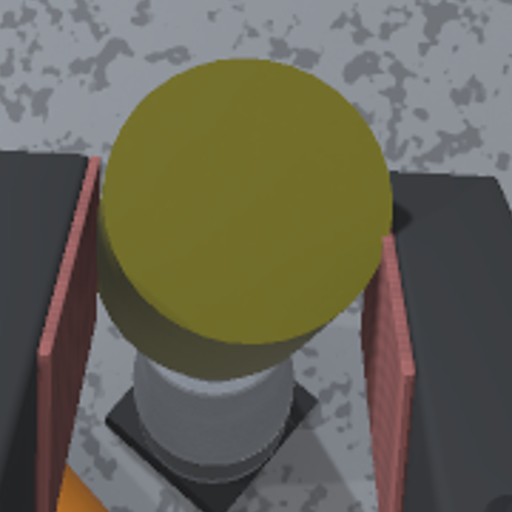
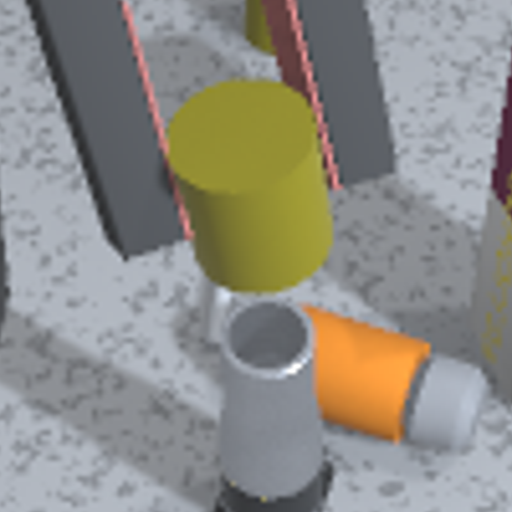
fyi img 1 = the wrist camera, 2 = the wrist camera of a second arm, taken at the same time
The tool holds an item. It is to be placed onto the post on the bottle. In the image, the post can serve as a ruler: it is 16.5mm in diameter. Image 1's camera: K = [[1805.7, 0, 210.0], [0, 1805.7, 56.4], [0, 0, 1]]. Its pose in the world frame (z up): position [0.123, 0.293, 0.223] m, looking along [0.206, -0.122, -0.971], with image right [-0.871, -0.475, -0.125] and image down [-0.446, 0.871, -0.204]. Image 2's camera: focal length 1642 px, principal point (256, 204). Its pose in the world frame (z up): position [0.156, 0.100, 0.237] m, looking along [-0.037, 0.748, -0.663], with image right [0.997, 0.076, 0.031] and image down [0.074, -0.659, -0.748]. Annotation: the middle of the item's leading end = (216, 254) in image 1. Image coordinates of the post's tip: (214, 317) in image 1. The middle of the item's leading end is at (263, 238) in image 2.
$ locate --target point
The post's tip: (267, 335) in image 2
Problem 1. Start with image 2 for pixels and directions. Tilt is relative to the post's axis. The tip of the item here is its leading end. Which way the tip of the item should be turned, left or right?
It should be turned to the left.
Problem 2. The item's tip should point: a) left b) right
a
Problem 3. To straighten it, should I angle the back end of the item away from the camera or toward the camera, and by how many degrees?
Toward the camera, 2 degrees
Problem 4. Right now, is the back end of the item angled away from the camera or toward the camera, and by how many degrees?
Away from the camera, 2 degrees
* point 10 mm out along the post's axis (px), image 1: (214, 295)
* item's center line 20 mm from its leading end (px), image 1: (241, 210)
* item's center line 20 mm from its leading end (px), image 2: (245, 155)
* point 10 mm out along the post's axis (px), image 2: (266, 301)
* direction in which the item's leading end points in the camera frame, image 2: [0.14, 0.63, 0.77]
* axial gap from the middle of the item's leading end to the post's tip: 27 mm
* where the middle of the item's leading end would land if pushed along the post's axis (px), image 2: (266, 334)
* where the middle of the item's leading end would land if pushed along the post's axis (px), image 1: (215, 318)
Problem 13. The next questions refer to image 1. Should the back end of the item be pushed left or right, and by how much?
Left, 5°
